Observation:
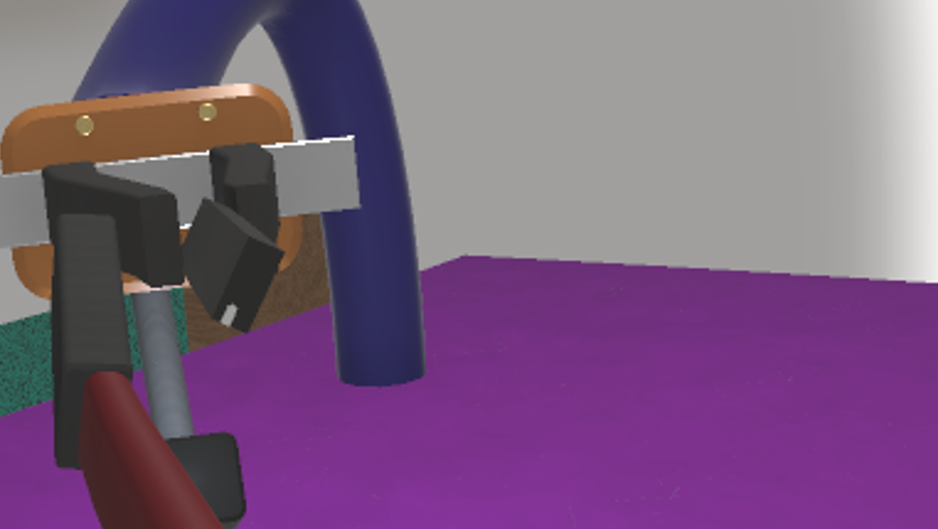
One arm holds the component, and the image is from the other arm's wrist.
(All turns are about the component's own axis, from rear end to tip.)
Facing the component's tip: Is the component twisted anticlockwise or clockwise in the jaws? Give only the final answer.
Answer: Clockwise
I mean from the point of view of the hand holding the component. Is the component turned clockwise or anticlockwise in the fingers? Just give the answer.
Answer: Anticlockwise
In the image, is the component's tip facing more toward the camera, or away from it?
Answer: Toward
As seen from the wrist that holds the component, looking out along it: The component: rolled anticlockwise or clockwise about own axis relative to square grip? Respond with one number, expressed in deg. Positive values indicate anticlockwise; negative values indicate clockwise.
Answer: +30
